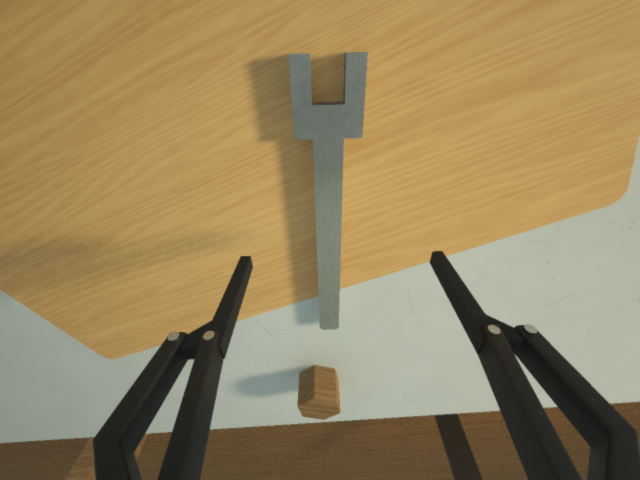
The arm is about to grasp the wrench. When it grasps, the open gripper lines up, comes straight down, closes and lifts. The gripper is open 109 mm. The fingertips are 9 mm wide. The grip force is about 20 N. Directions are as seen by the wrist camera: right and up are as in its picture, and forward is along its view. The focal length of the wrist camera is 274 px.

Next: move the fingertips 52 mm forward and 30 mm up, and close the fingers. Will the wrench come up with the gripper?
Yes
